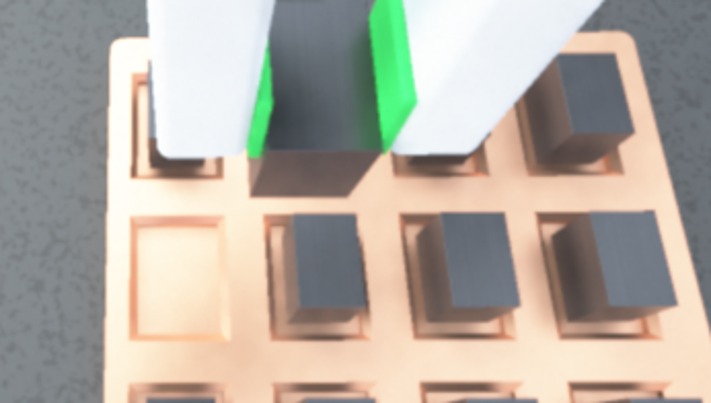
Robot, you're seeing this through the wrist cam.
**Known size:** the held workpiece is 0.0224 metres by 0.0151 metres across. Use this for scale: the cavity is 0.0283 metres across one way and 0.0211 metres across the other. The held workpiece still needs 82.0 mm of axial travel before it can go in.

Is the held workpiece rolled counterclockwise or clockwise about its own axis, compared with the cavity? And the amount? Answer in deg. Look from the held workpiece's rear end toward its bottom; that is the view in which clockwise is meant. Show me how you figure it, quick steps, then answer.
Across its bottom, its midline runs from (245, 131) to (341, 130)
Matched to the cavity, that would run from (245, 131) to (341, 130)
So it's rolled about 0°
Answer: 0°
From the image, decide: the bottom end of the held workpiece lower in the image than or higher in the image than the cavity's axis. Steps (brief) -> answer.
Bottom at (293, 131), cavity at (178, 276)
Gap along the axis ≈ 82.0 mm
Pushed straight in, it lands at (248, 258)
Its miss has a component of 17.1 px up in the image
Scale that way ≈ 3.88 px/mm
Offset = 17.1 / 3.88 = 4.4 mm
Answer: Higher
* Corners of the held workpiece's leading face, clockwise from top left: (242, 67), (335, 67), (347, 198), (248, 199)
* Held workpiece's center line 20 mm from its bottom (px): (317, 76)
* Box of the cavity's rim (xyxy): [136, 221, 222, 333]
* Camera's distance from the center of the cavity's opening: 20.4 cm
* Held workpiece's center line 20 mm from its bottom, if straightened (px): (313, 72)
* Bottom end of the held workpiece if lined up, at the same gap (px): (181, 158)
